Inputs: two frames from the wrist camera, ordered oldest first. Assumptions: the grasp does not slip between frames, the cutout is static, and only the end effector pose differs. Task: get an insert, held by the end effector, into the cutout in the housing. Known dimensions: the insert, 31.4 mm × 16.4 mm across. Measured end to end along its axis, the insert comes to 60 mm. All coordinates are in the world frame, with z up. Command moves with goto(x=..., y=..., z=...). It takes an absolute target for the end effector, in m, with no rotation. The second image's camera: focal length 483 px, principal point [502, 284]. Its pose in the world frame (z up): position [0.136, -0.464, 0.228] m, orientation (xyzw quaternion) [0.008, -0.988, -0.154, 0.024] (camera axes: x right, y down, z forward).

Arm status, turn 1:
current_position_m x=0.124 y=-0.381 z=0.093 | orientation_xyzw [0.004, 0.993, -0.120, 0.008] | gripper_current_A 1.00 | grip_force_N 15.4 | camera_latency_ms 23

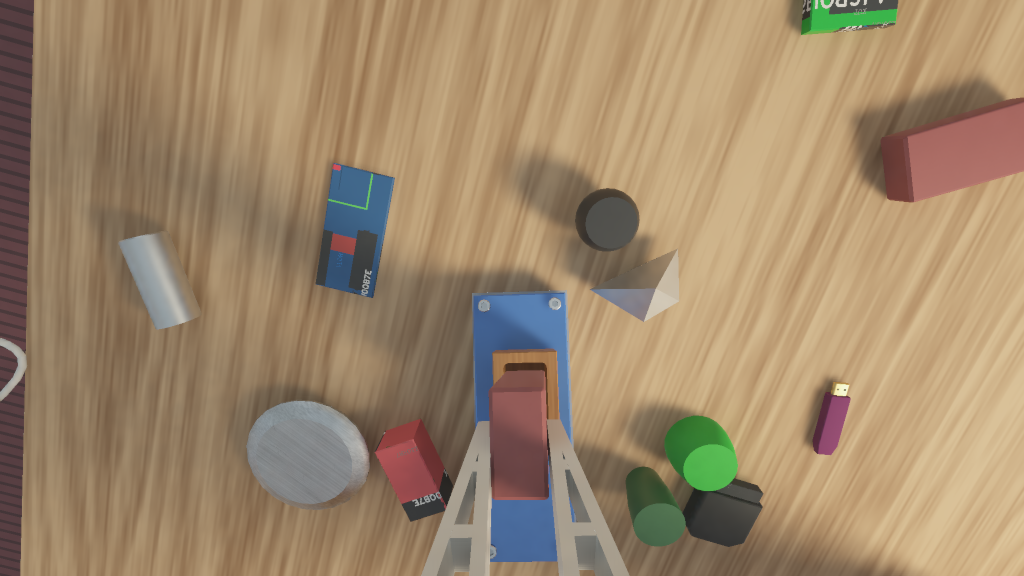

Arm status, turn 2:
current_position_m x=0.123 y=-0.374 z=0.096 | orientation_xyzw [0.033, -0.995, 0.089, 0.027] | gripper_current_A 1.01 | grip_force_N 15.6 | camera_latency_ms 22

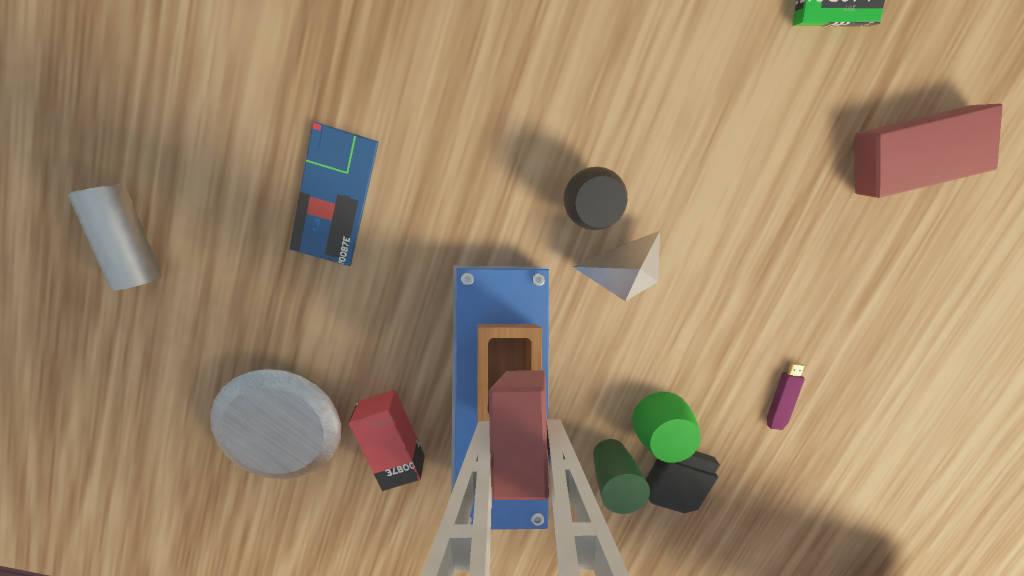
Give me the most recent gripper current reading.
1.01 A
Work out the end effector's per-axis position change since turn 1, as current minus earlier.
x=-0.001 y=0.007 z=0.003
